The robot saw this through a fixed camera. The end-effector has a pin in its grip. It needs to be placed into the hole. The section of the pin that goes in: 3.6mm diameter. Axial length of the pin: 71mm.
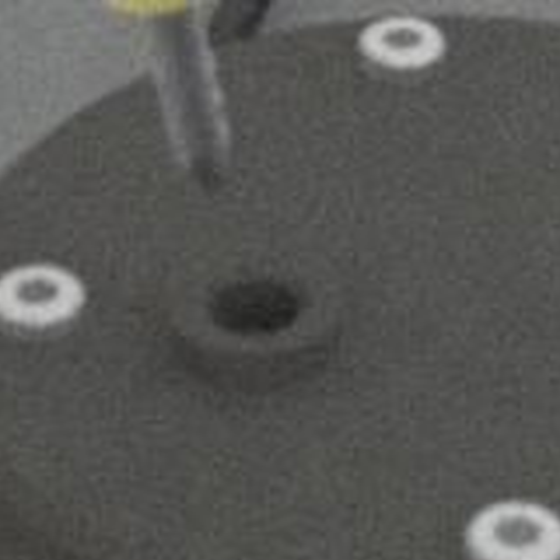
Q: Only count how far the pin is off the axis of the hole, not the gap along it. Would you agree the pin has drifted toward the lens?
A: Yes
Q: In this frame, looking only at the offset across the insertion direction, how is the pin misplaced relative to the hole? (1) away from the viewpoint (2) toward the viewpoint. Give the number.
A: 2
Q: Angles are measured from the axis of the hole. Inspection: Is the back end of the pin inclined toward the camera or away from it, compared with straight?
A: The back end is inclined 19° toward the camera.
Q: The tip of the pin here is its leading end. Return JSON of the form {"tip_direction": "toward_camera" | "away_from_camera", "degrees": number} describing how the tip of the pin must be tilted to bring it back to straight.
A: {"tip_direction": "toward_camera", "degrees": 19}
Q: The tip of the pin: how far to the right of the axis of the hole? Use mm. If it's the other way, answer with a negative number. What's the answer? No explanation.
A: -2.5
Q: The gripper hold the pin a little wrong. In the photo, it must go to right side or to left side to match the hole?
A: Right side
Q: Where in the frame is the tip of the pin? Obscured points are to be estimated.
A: (214, 200)
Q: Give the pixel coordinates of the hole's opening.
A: (254, 299)
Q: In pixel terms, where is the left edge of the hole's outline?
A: (207, 300)
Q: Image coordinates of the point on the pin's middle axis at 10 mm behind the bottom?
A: (191, 104)
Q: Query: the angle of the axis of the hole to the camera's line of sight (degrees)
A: 54°
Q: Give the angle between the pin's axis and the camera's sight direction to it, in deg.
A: 37°
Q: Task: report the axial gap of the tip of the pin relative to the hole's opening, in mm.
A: 8.7 mm
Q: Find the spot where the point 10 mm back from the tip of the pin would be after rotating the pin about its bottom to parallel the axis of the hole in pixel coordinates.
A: (208, 68)
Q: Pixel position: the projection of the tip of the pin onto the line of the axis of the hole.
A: (251, 191)
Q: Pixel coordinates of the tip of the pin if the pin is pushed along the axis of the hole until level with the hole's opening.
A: (218, 308)
